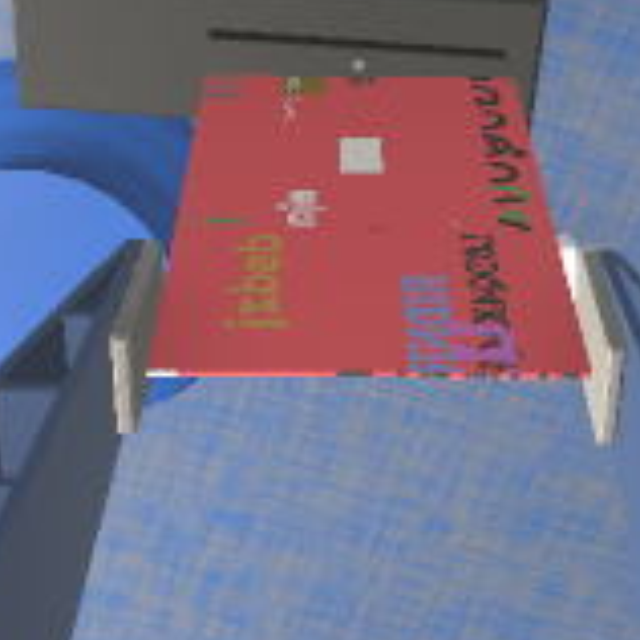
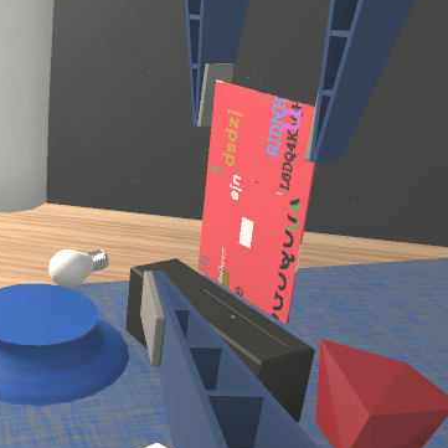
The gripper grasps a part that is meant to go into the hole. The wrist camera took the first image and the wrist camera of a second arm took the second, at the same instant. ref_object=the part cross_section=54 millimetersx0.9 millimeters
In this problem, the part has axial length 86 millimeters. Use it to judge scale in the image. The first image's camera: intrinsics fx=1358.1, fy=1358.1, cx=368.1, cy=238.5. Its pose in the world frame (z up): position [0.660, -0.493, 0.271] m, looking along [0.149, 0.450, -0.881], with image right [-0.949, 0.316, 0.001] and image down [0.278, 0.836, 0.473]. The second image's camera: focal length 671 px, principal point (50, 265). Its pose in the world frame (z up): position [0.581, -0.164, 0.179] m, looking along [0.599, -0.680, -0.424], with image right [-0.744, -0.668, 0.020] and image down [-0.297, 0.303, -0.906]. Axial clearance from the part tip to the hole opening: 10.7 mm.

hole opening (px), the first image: (360, 44)
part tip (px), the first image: (360, 78)
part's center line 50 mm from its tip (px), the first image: (365, 224)
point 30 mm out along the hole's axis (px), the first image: (359, 108)
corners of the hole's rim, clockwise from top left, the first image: (215, 30), (503, 51), (503, 58), (215, 37)
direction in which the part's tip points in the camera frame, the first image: [-0.02, -0.52, 0.85]
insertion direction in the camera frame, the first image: [0.00, -0.47, 0.88]
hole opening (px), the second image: (240, 315)
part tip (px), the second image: (239, 295)
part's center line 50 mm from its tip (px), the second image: (253, 185)
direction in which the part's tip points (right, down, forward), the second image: [0.02, 0.89, 0.46]
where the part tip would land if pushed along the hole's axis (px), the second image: (236, 316)
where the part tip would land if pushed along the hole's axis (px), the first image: (360, 57)
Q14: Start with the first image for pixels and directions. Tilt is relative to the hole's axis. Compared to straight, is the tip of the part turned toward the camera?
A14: Yes
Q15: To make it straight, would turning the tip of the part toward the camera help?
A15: No
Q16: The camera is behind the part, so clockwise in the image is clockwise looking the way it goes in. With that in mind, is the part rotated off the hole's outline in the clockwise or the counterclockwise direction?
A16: It's rotated off in the counterclockwise direction.
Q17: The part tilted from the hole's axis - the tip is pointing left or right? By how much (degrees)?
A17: left, 1°
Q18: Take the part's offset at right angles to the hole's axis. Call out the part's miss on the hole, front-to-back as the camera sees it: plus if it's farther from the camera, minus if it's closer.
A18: +2 mm
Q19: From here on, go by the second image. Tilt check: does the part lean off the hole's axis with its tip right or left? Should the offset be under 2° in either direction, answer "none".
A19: none
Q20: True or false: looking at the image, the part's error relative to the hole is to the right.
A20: False
